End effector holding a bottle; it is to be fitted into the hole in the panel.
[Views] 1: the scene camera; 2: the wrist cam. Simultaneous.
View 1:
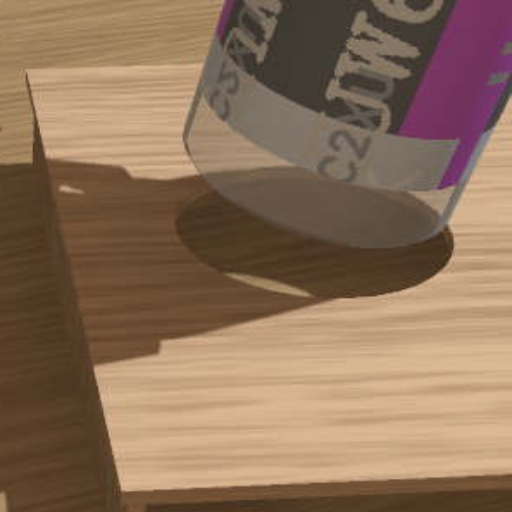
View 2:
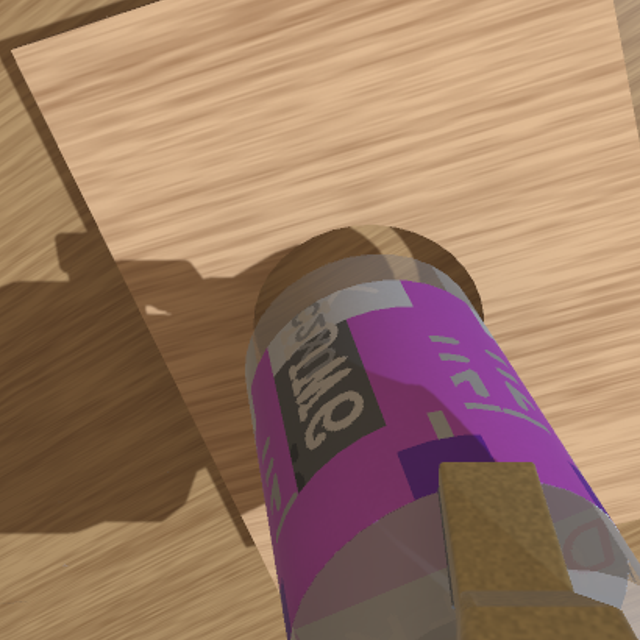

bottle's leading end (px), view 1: [312, 176]
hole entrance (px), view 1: [311, 226]
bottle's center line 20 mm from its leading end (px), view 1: [347, 91]
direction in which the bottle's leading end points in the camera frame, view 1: [-0.20, 0.75, 0.63]
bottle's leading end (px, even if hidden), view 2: [363, 355]
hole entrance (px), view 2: [368, 328]
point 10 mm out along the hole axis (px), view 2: [369, 350]
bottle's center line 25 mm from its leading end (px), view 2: [388, 419]
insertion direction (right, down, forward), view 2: [0.00, -0.42, 0.91]
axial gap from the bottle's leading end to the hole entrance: 12 mm
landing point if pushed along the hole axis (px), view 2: [363, 329]
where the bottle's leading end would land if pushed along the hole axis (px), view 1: [304, 226]
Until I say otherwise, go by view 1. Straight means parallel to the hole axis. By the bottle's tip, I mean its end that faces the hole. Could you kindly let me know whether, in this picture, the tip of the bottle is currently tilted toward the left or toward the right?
The tip is tilted toward the left.
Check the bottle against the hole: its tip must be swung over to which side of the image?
Right
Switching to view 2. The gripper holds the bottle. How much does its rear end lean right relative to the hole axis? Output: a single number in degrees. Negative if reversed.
12
